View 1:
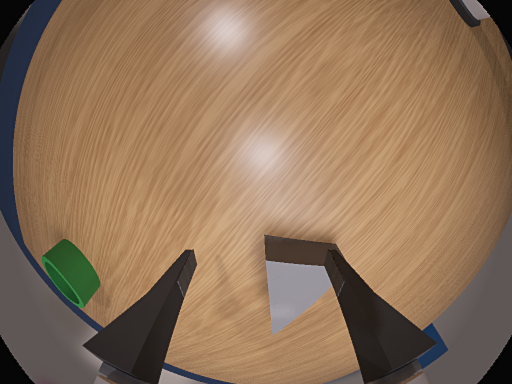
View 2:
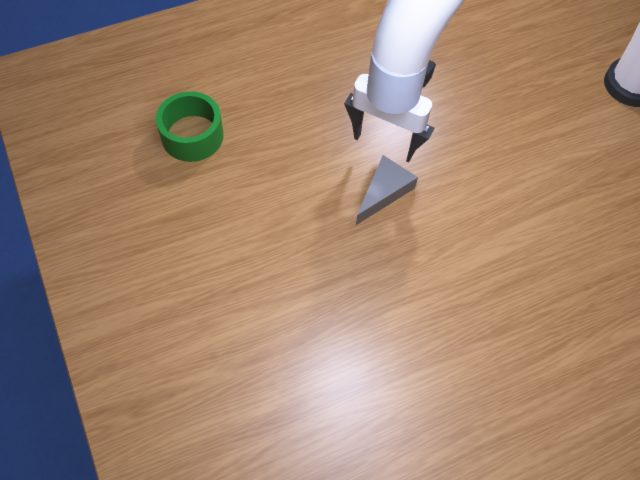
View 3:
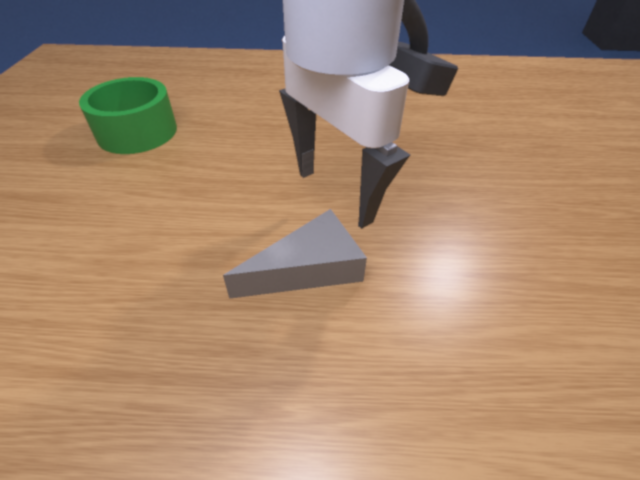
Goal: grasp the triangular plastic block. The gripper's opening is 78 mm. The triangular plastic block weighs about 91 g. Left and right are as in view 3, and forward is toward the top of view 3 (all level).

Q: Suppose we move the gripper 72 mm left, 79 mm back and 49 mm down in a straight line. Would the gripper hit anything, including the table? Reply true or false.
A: true
